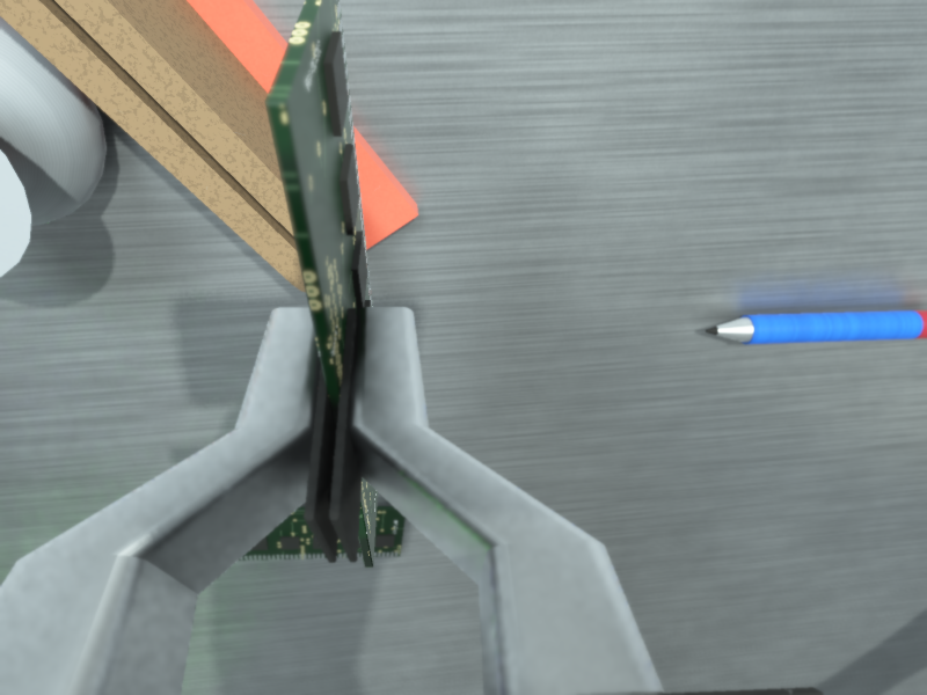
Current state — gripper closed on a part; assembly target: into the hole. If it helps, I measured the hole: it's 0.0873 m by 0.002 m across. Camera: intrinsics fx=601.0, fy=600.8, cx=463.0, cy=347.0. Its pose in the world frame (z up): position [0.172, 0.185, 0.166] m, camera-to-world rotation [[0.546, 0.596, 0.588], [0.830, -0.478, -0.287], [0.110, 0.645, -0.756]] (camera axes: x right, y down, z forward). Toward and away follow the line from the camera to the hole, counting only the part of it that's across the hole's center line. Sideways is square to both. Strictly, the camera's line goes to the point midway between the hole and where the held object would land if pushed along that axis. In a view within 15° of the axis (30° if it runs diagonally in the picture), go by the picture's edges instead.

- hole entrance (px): x=157, y=108
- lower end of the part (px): x=362, y=246
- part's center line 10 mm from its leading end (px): x=357, y=284
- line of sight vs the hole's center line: 26.2 degrees
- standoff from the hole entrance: 28 mm
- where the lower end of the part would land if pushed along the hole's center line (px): x=364, y=177
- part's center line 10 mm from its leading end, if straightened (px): x=360, y=279
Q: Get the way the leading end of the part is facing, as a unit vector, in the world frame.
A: [-0.06, 0.12, -0.99]
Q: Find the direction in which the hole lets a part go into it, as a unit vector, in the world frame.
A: [0.00, 0.00, -1.00]
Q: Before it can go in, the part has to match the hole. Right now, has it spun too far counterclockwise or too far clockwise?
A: clockwise
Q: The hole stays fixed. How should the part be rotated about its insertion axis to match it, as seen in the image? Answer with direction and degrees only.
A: counterclockwise 34.6 degrees
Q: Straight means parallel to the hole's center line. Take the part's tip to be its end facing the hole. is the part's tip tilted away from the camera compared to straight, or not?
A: no
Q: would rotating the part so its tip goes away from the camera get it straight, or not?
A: yes
